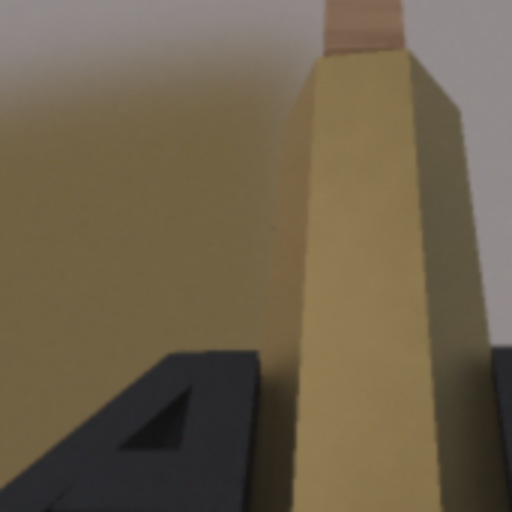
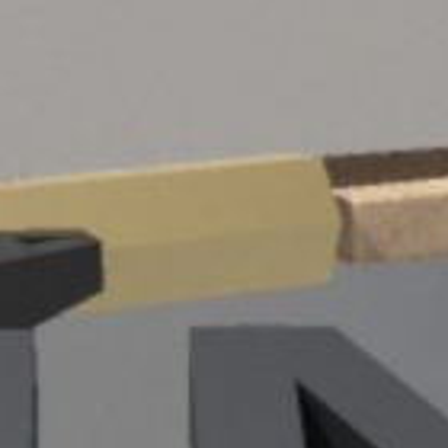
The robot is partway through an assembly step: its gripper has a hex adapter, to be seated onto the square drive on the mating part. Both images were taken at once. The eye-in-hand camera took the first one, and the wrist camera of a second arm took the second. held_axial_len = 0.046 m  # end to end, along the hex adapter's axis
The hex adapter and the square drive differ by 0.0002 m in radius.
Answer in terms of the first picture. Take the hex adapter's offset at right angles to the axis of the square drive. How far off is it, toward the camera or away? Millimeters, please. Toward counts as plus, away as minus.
-1.4 mm
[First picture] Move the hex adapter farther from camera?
No
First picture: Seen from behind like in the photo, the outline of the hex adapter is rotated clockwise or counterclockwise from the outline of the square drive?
counterclockwise
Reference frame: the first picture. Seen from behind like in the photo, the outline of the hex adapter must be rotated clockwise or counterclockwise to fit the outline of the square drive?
clockwise
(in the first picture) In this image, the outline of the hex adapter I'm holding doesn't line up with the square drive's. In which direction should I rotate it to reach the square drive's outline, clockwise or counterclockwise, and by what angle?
Clockwise, 5°.
